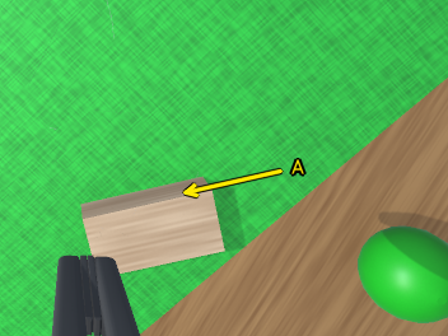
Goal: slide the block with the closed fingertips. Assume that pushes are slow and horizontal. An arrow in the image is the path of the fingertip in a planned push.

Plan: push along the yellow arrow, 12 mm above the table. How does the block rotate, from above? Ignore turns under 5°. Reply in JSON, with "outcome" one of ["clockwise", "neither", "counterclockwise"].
{"outcome": "counterclockwise"}
